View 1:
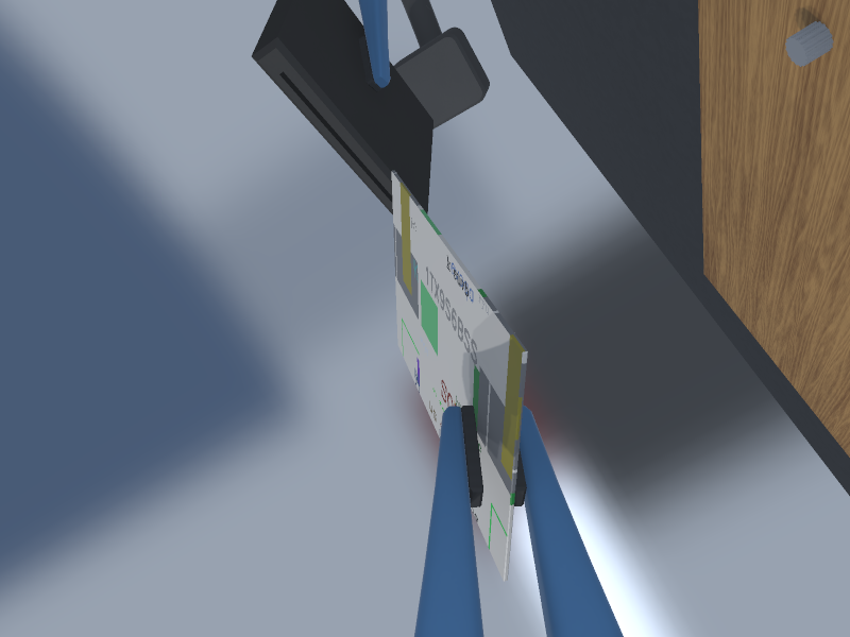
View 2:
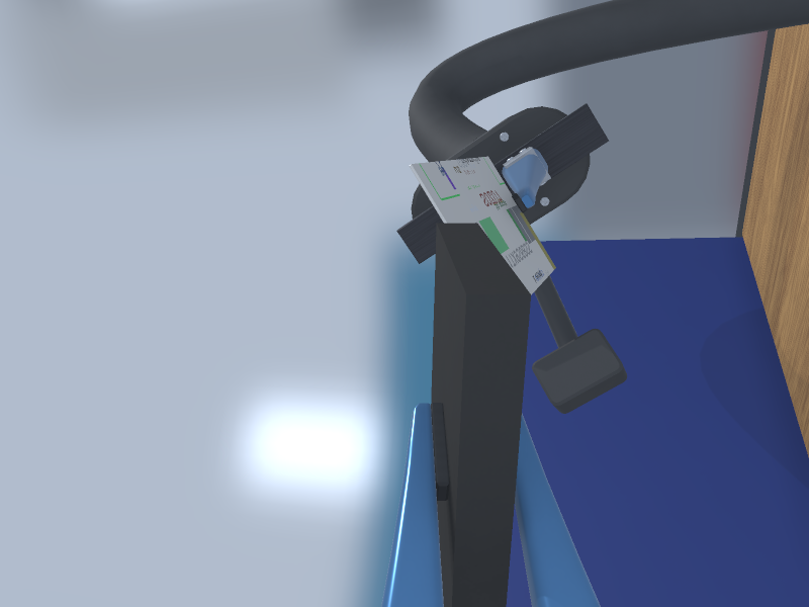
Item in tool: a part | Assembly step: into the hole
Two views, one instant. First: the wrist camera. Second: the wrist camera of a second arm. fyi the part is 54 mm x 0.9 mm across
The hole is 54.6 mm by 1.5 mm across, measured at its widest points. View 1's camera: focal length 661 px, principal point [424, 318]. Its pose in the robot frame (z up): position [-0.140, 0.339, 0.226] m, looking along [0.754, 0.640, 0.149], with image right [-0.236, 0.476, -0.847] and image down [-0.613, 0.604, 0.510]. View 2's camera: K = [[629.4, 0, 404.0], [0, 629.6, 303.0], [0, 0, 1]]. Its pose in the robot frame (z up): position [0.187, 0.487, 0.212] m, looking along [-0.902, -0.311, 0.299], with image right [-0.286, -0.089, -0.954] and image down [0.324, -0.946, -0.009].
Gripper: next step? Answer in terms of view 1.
Swing the part's back end 15° left and 20° away from the camera, pivoting on its leading end. Twist it 36° counterclockwise, as seen from its back end. Shift the part 19.6 mm left and 12.6 mm toward the camera. Then guide it straight in.

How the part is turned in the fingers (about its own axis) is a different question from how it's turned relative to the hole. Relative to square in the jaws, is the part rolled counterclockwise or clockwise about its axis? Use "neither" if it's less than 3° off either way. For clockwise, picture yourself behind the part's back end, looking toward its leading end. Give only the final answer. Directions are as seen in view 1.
neither

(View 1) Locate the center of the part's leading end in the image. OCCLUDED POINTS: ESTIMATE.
[396, 263]

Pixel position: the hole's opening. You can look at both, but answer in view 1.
[345, 146]

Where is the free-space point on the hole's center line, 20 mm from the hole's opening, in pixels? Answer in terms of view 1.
[336, 187]

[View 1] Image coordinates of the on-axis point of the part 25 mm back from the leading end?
[420, 307]

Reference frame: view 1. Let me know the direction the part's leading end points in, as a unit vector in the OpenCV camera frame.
[-0.27, -0.50, 0.82]

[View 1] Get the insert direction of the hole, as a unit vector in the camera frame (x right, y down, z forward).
[0.04, -0.74, 0.67]

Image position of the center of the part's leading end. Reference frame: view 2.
[457, 243]

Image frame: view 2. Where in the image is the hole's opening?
[449, 359]

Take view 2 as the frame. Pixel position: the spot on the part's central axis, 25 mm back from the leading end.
[481, 232]

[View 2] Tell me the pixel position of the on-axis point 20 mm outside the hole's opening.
[442, 331]

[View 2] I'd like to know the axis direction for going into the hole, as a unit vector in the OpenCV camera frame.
[0.03, 0.31, -0.95]

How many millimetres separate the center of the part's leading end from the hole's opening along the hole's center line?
32.9 mm

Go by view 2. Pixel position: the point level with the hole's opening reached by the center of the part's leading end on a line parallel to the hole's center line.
[472, 273]

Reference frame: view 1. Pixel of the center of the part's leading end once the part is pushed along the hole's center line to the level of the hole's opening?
[403, 191]

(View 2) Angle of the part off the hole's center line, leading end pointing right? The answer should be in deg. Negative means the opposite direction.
-22

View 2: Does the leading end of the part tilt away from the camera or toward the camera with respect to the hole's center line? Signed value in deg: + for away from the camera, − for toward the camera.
-12

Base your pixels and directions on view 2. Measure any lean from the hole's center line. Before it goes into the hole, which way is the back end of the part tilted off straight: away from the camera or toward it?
The back end is tilted 12° away from the camera.
